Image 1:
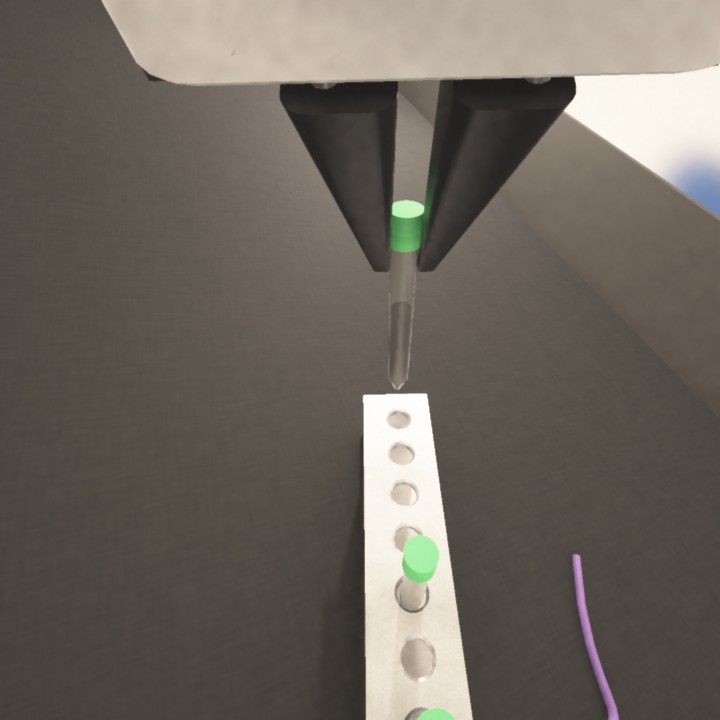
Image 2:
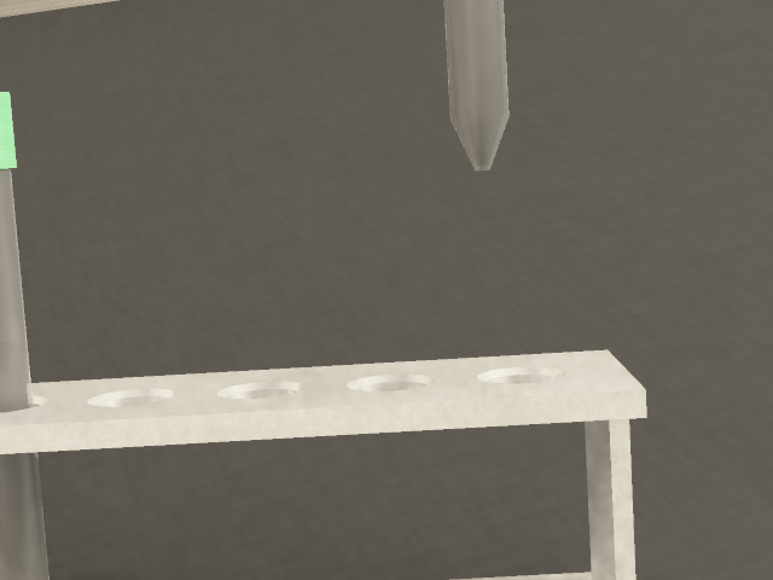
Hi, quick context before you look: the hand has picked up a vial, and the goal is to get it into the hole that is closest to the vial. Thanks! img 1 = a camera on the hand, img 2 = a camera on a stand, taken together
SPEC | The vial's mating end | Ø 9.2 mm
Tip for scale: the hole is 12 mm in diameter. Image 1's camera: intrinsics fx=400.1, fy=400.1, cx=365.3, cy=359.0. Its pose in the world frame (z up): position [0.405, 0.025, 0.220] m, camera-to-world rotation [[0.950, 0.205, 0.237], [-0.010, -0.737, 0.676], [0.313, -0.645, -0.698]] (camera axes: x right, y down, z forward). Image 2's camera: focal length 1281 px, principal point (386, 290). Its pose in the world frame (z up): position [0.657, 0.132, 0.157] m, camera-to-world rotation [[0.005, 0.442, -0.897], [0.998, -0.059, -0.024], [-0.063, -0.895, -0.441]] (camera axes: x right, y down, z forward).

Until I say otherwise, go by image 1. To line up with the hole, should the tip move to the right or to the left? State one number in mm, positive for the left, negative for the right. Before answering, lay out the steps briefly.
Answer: Tip at (397, 387), hole at (398, 418)
Gap along the axis ≈ 32.7 mm
Pushed straight in, it lands at (395, 425)
Its miss has a component of 2.8 px to the left
Scale that way ≈ 1.86 px/mm
Offset = 2.8 / 1.86 = 1.5 mm
Answer: -1.5

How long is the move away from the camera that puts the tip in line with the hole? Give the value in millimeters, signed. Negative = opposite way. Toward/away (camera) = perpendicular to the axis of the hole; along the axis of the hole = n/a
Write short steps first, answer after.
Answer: Image 1: tip at (397, 387), hole at (398, 418)
Image 2: tip at (482, 170), hole at (521, 374)
Let g be the gap along the axis, d the offset away from image 1's camera, and s the offset to the right in image 1
s ≈ -1.5 mm
In image 1 it looks 14.6 mm out along the axis: 0.56 g + 0.83 d + 0.01 s = 14.6
In image 2 it looks 32.4 mm out along the axis: 0.98 g - 0.01 d - 0.18 s = 32.4
Solving: g = 32.7 mm, d = -4.5 mm
Answer: 4.5

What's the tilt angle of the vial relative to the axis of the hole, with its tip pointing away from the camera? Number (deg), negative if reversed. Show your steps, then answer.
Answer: If it were straight, the vial would be seen about 39° from end-on
It's seen about 39° from end-on
Its back end leans 39 - 39 = 0°
Answer: 0
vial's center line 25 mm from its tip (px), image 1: (399, 351)
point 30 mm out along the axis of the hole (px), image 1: (400, 383)
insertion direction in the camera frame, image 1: [0.03, 0.68, 0.74]
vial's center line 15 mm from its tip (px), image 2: (477, 74)
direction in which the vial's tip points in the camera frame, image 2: [0.06, 0.99, 0.11]
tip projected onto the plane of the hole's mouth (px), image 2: (493, 374)

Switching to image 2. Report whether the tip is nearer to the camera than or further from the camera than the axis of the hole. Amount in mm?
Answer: 1.7 mm further

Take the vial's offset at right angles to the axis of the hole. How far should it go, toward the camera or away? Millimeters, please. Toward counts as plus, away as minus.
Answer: +1.7 mm
